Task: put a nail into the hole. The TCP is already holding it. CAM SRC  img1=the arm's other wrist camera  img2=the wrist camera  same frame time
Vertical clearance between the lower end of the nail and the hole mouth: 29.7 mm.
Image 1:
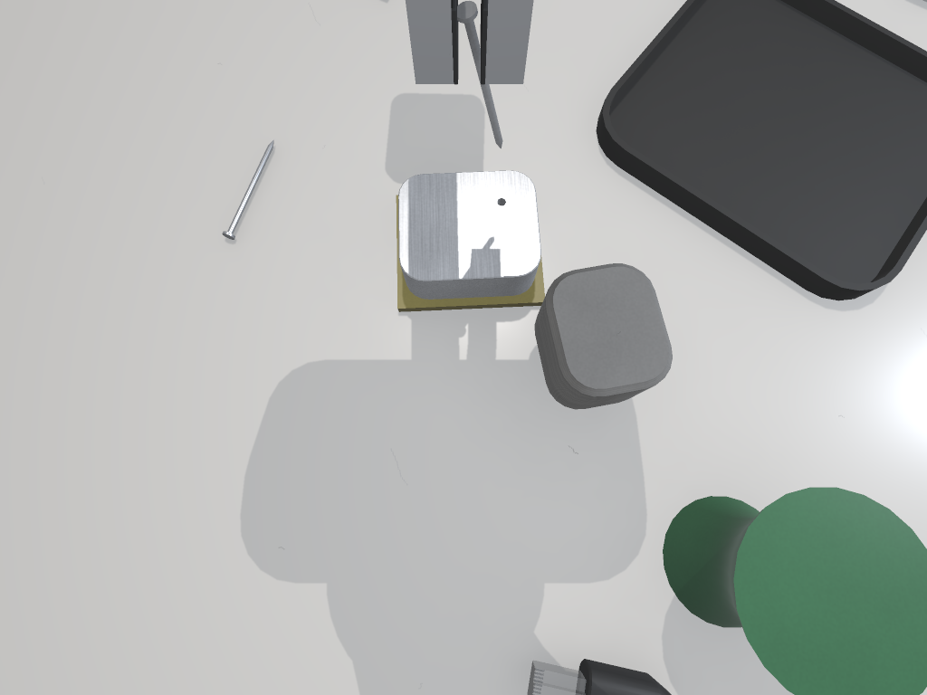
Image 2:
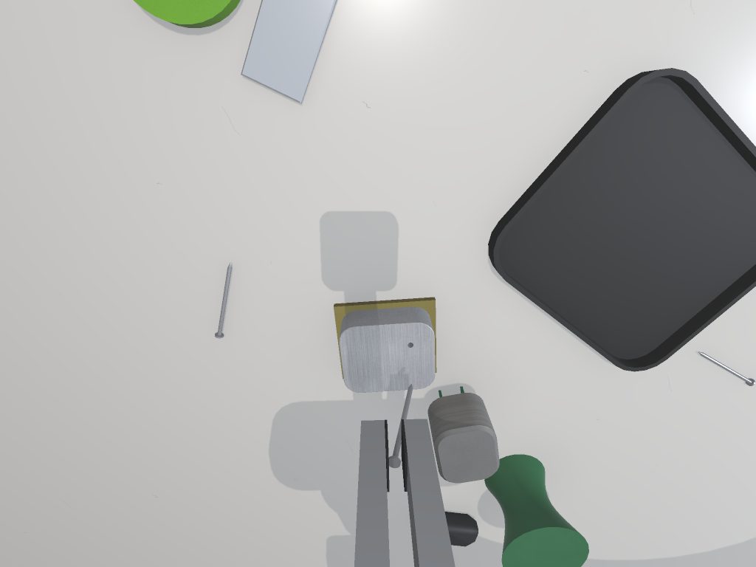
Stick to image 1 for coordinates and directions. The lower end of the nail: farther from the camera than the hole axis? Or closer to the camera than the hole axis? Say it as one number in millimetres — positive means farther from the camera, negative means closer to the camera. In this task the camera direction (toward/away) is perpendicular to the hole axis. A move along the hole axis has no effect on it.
-1.2

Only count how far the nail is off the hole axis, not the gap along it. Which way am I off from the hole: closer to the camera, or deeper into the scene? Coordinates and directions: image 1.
Closer to the camera.

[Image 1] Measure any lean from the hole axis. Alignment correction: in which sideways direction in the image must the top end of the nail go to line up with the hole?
Right

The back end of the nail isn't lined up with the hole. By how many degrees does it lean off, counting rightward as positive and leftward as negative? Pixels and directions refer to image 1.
-13°
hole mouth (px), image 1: [501, 202]
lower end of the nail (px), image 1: [500, 148]
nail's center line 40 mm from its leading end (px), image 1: [469, 25]
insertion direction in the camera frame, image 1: [0.00, 0.24, 0.97]
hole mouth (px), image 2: [410, 345]
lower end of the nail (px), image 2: [411, 384]
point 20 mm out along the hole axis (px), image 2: [414, 368]
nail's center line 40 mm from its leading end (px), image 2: [395, 455]
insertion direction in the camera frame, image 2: [-0.02, -0.41, 0.91]
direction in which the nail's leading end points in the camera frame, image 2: [0.20, -0.40, 0.90]
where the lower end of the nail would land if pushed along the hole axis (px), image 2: [406, 346]
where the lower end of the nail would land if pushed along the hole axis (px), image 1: [495, 204]

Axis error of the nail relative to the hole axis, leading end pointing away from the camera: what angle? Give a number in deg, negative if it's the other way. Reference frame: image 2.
2

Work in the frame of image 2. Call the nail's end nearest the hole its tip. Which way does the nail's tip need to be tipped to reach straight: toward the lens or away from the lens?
Toward the lens, by 2°.

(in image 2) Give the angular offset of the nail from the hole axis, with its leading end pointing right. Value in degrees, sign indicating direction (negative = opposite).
12

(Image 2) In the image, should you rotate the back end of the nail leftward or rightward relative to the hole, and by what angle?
Rightward, 12°
